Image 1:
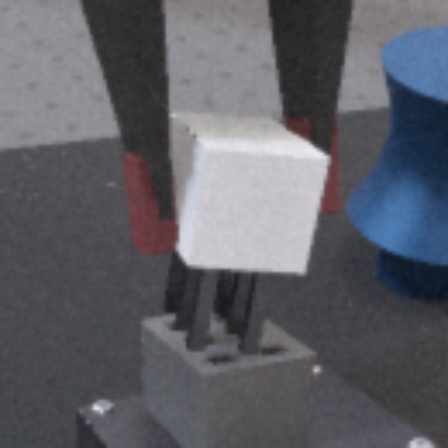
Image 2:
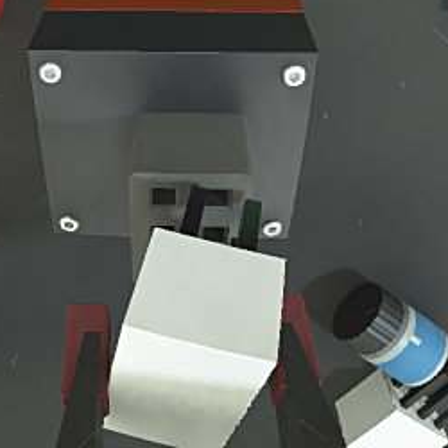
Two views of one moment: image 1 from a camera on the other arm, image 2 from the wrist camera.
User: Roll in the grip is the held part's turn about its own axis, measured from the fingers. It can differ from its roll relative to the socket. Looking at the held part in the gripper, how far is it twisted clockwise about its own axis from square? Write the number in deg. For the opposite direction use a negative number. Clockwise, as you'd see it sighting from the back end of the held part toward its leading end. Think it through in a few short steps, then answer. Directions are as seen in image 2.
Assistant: Across its leading end, its midline runs from (179, 229) to (245, 245)
Square in the fingers, that would run from (178, 233) to (246, 241)
So it's rolled about 11° clockwise
Answer: 11
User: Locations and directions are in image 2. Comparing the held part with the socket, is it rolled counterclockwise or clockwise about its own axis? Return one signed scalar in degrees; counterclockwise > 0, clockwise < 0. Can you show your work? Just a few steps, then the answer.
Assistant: Across its leading end, its midline runs from (179, 229) to (245, 245)
Matched to the socket, that would run from (178, 233) to (246, 241)
So it's rolled about 10° clockwise
Answer: -10
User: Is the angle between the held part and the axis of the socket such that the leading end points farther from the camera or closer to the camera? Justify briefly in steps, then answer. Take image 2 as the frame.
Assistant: If it were straight, the held part would be seen about 47° from end-on
It's seen about 44° from end-on
Its back end leans 47 - 44 = 3° closer to the camera, so its leading end points farther from the camera
Answer: farther
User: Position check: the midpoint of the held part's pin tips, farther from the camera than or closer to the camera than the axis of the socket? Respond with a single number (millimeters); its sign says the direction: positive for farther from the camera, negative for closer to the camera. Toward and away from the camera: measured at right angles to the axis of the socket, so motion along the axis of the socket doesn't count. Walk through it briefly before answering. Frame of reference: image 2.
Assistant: Image 2: leading end at (212, 237), socket at (189, 236)
Image 1: leading end at (208, 330), socket at (224, 336)
Let g be the gap along the axis, d the offset away from image 2's camera, and s the offset to the right in image 2
s ≈ 5.4 mm
In image 2 it looks 0.4 mm out along the axis: 0.73 g + 0.68 d - 0.02 s = 0.4
In image 1 it looks 1.4 mm out along the axis: 0.94 g + 0.31 d - 0.16 s = 1.4
Solving: g = 3.3 mm, d = -2.8 mm
Answer: -2.8
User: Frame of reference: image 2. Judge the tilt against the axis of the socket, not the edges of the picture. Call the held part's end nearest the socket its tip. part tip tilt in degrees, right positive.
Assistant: 9
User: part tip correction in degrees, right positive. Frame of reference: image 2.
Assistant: -9
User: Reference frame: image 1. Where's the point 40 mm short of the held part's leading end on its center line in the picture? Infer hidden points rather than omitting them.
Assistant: (240, 154)
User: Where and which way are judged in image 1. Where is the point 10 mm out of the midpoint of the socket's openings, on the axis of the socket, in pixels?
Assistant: (224, 295)
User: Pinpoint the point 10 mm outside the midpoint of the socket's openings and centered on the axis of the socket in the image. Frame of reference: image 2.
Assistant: (188, 268)
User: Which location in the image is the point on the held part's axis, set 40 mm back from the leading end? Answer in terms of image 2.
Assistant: (180, 381)
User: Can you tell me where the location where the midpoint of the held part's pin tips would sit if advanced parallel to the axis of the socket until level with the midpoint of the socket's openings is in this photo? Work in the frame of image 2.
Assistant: (212, 227)
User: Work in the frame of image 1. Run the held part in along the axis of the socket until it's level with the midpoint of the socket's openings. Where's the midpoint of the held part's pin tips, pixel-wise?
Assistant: (208, 344)
